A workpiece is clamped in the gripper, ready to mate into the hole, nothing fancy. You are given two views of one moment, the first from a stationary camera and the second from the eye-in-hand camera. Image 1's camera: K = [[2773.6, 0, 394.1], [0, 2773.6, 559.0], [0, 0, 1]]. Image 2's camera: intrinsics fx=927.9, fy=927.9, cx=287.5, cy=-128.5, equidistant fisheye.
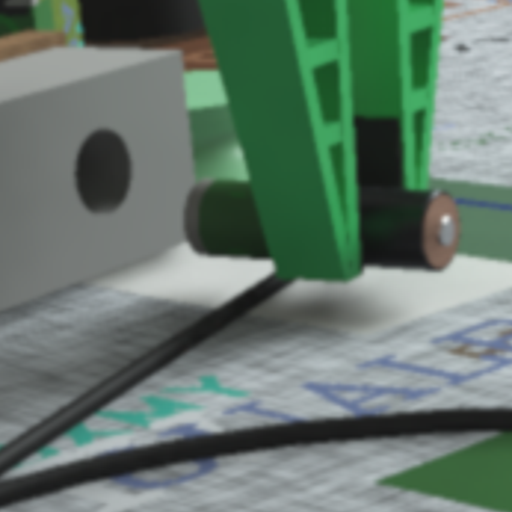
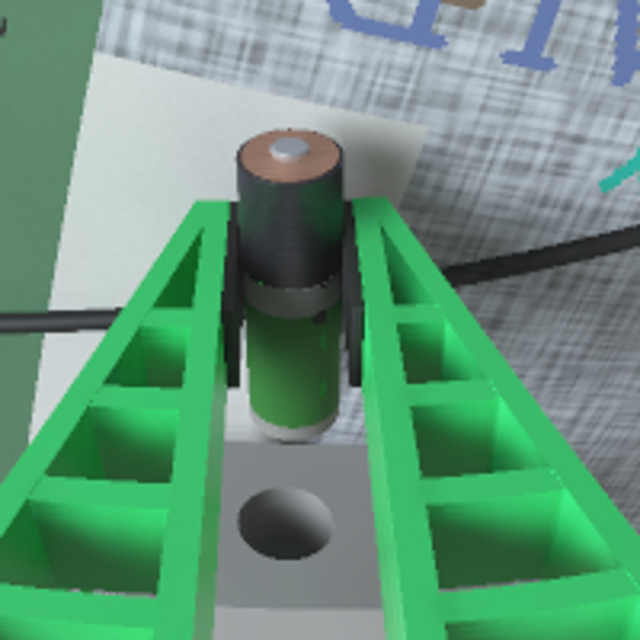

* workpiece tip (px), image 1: (203, 217)
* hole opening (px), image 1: (103, 172)
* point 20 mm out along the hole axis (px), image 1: (186, 177)
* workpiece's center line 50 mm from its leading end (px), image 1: (442, 231)
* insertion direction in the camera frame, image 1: [-0.82, -0.13, 0.56]
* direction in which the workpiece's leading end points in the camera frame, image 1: [-0.87, -0.11, 0.49]
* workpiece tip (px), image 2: (294, 409)
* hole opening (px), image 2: (285, 523)
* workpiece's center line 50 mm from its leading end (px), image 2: (290, 153)
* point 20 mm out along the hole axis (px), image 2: (295, 454)
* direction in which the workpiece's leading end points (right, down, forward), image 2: [0.02, 0.97, 0.25]
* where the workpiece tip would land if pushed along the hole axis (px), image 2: (284, 491)
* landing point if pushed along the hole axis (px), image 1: (108, 210)
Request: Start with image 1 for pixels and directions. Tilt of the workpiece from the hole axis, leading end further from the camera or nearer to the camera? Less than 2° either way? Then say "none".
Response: nearer
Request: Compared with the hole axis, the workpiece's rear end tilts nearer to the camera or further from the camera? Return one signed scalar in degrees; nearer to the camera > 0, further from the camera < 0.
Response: -5
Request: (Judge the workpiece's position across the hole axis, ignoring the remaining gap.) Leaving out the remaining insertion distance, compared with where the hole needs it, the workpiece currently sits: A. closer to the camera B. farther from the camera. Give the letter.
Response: B
